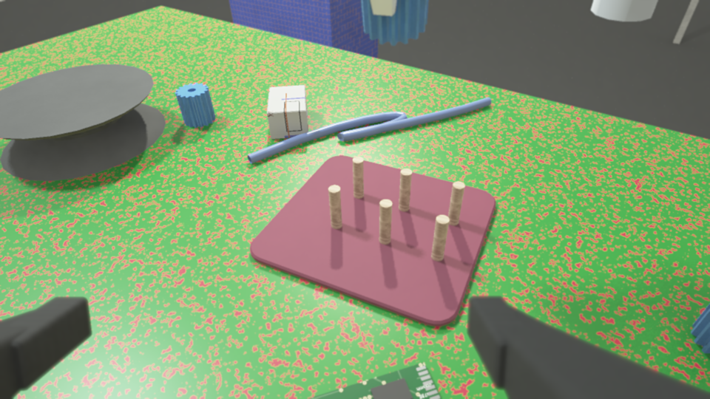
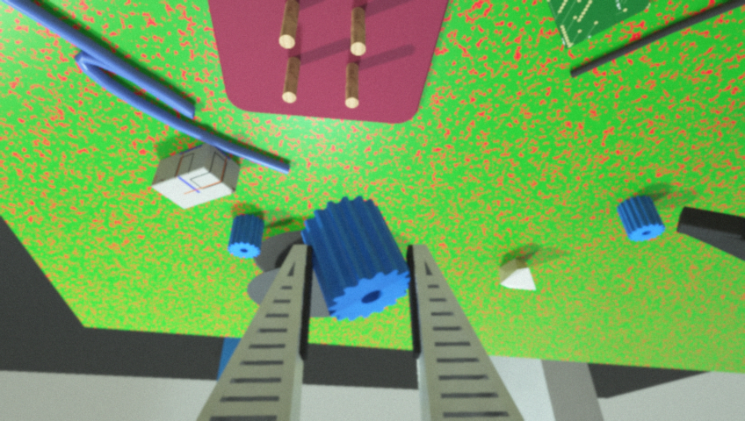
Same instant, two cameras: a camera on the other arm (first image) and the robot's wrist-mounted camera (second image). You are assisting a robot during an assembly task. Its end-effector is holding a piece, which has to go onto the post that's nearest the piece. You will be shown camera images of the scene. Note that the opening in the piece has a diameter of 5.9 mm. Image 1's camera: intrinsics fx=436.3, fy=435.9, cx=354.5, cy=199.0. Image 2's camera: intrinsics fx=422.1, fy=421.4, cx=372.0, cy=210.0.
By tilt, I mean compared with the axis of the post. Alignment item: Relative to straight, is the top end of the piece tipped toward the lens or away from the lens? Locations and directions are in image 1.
The top end is tipped 21° toward the lens.

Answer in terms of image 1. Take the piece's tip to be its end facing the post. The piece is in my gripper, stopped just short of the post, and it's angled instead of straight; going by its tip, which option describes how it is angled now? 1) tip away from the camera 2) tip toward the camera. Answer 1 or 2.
1

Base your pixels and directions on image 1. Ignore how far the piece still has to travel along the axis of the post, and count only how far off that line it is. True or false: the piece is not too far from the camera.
False

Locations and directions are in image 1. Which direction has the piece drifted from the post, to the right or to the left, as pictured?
It has drifted to the right.

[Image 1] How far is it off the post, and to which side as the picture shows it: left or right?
1.2 mm to the right
